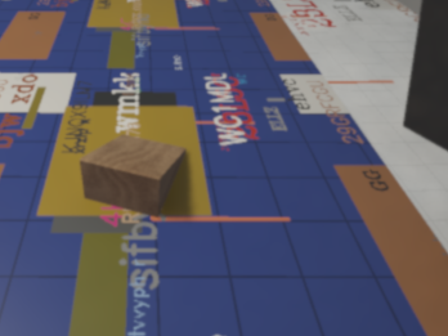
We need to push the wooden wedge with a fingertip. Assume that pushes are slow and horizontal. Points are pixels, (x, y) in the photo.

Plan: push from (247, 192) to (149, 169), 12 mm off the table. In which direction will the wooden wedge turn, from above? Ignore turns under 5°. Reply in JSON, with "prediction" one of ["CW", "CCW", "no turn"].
{"prediction": "no turn"}

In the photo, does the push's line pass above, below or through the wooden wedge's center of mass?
Through it
